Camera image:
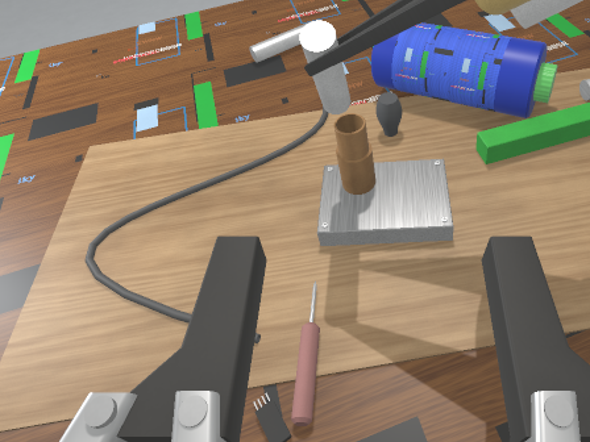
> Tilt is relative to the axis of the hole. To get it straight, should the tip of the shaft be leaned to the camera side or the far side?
Lean it 25° to the camera side.
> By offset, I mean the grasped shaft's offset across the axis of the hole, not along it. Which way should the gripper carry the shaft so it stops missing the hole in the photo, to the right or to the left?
It should carry it to the right.
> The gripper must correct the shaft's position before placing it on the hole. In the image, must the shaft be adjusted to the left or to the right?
To the right
